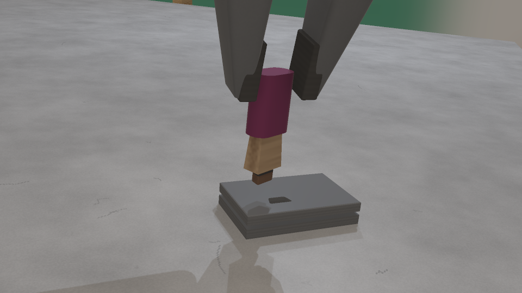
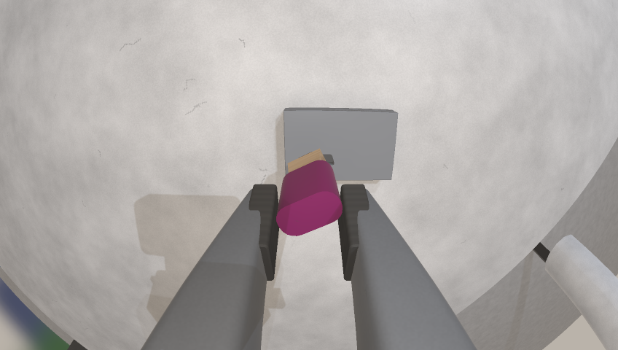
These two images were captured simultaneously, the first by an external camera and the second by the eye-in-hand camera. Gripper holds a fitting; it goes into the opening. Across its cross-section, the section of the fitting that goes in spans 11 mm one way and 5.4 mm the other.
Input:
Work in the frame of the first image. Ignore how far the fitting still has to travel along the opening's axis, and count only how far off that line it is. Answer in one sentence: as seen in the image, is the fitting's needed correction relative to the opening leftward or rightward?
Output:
Its needed correction is rightward.
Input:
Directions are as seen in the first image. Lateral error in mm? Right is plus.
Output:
-9.5 mm
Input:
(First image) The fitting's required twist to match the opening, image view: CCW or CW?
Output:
CW
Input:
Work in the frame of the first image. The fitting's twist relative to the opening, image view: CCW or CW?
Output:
CCW
